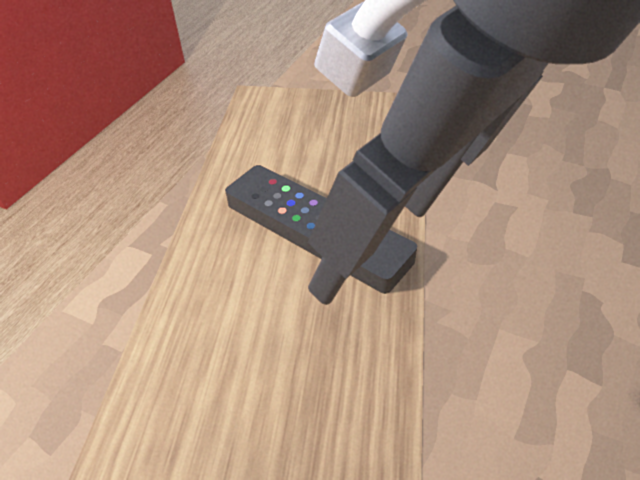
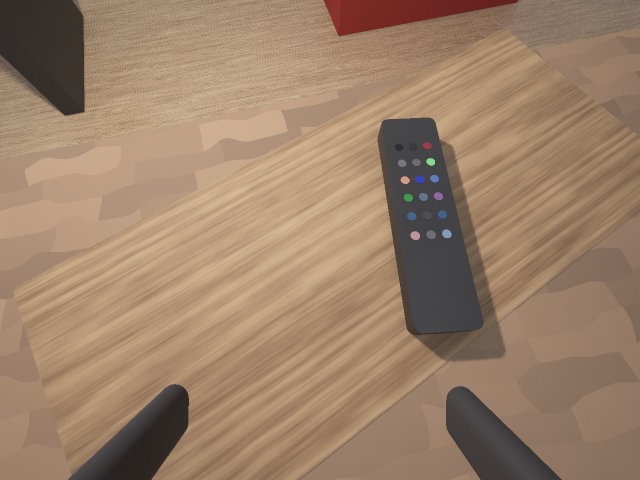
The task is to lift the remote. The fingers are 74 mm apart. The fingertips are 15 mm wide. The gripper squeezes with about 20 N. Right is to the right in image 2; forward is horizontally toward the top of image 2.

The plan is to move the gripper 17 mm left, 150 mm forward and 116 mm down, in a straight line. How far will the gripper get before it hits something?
All the way

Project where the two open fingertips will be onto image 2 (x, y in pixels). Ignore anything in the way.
(252, 177) and (343, 178)
